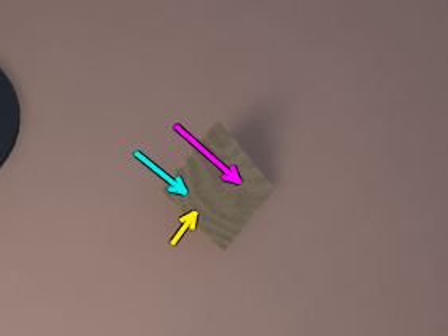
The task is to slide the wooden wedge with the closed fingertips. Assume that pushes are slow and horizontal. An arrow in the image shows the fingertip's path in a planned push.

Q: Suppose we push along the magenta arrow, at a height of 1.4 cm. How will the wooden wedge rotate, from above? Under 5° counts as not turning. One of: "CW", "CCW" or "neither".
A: CW
